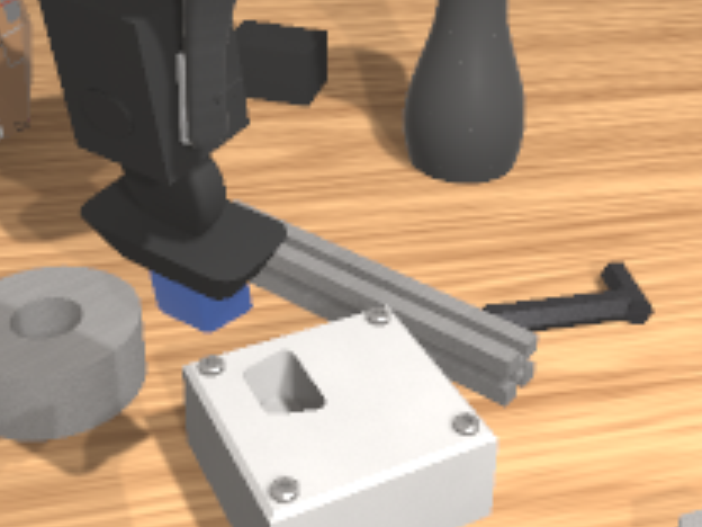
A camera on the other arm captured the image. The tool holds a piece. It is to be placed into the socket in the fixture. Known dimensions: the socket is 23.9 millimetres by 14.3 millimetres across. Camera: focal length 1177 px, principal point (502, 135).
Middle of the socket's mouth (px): (281, 384)
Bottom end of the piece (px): (200, 306)
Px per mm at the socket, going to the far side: 2.8
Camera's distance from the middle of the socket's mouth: 29.1 cm
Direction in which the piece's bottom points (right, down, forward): [0.00, 0.81, 0.59]
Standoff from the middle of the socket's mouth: 29 mm
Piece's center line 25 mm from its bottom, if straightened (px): (195, 209)
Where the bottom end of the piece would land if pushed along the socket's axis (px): (206, 408)

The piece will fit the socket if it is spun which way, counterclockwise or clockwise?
clockwise

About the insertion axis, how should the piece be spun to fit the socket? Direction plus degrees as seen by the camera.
CW 28.1°

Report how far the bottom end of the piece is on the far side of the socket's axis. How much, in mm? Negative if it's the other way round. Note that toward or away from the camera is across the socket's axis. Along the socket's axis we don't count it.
-6

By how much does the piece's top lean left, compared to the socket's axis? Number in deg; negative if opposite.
5.9

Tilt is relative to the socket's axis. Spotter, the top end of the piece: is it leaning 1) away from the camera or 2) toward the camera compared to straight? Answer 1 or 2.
2

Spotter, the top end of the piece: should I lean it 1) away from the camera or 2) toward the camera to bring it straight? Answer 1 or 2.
1
